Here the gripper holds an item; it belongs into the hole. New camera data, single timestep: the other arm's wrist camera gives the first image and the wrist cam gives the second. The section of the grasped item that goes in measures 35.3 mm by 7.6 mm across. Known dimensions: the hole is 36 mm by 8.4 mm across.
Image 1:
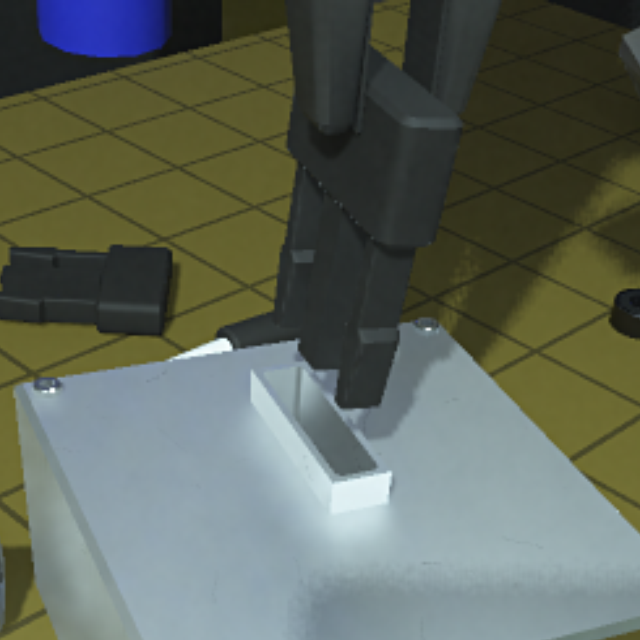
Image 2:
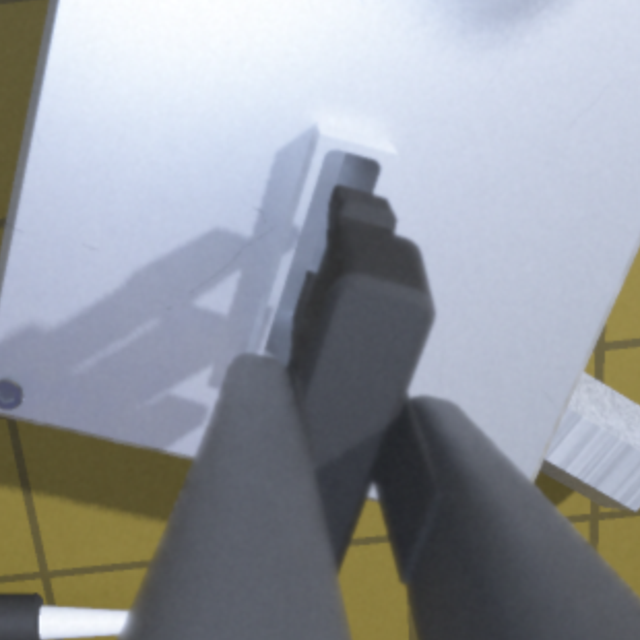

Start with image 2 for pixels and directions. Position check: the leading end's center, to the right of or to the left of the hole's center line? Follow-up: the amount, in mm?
right, 0.2 mm

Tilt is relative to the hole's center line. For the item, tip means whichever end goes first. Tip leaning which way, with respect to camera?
Away from the camera.

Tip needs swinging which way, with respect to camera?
Toward the camera.

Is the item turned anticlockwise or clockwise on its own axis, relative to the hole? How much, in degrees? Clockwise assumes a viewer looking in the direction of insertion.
0 deg
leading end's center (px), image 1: (324,361)
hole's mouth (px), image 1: (318,418)
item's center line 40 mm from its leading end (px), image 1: (367,133)
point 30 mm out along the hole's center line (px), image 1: (331,266)
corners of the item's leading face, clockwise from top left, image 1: (271,319), (308,316), (381,406), (341,410)
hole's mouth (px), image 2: (317,271)
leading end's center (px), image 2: (326,299)
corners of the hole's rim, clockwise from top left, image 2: (327,146), (384,161), (308,385), (256,372)
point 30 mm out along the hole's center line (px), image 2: (339,353)
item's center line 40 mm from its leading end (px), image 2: (327,422)
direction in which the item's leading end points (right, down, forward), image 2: [0.09, -0.44, 0.90]
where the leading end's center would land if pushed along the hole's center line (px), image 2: (318,269)
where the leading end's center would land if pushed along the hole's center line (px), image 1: (318,419)

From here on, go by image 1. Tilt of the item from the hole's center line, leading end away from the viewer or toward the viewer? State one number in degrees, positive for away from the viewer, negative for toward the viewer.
-2

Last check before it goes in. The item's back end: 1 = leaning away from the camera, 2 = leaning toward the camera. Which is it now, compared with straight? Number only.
1

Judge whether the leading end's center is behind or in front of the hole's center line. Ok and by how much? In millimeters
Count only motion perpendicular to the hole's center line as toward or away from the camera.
in front, 0.3 mm

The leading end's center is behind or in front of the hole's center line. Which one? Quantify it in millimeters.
in front, 0.3 mm
